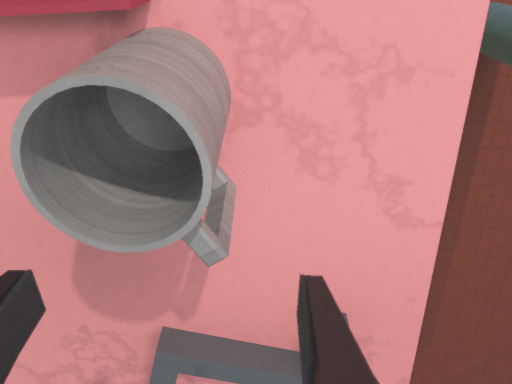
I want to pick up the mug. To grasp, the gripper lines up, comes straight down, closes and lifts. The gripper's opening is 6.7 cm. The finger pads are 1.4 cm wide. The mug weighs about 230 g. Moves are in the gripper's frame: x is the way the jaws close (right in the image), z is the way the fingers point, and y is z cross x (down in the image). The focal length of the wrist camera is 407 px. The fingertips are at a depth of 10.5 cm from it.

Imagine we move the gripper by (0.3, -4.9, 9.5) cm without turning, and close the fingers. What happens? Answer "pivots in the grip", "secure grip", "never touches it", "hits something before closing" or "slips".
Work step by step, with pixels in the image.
Open fingertips: (126, 29) and (294, 31)
Their height above the table: 6.5 cm
Way in: a finger hits the mug at (96, 75).
Answer: hits something before closing
